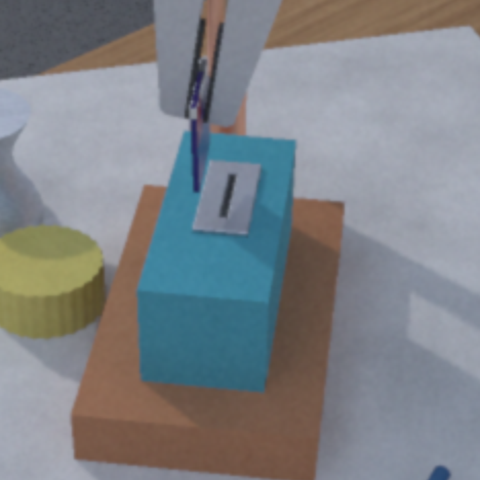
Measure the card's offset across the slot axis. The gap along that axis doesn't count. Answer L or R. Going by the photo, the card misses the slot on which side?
L
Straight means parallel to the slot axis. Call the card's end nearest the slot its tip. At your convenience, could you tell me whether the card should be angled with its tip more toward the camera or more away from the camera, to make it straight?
Toward
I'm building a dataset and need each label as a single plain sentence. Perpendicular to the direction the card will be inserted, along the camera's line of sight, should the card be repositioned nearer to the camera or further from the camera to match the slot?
It should be repositioned nearer to the camera.
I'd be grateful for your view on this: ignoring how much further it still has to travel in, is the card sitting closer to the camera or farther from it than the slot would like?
farther
